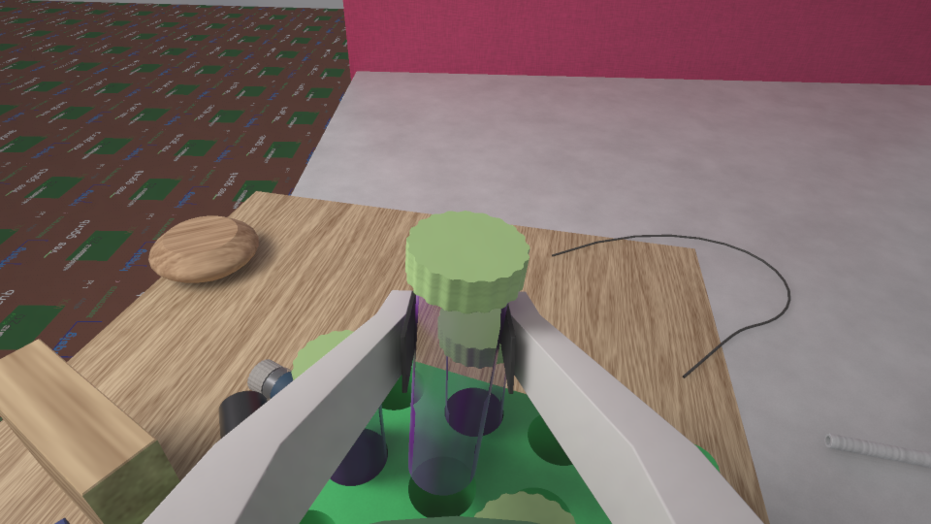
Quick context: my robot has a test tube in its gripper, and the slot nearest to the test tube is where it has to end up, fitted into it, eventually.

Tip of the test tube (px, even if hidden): [442, 463]
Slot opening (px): [442, 486]
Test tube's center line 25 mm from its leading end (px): [446, 425]
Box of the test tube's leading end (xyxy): [411, 437, 472, 493]
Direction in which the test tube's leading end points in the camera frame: [-0.09, 0.80, 0.60]
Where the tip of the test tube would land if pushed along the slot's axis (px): [442, 486]
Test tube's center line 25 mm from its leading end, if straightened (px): [442, 425]
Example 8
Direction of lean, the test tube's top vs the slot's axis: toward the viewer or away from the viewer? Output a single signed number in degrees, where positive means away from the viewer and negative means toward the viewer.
-0.4
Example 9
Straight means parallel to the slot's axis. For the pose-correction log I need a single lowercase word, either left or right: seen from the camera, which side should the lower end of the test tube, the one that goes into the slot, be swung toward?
right
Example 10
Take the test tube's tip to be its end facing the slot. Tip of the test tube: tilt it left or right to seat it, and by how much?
Right by 3.8°
